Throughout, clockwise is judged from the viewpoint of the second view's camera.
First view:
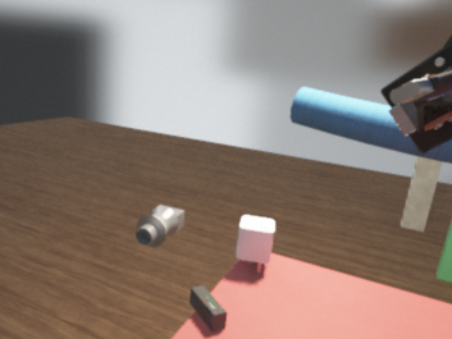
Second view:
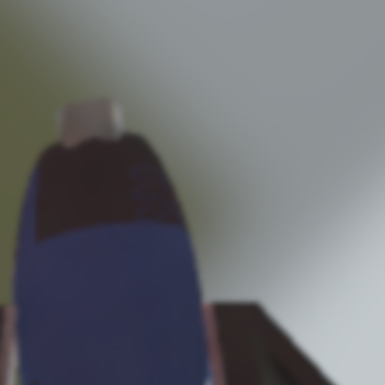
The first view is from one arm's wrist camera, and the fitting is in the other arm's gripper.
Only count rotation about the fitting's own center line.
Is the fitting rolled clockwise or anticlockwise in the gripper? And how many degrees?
anticlockwise, 6.7 degrees
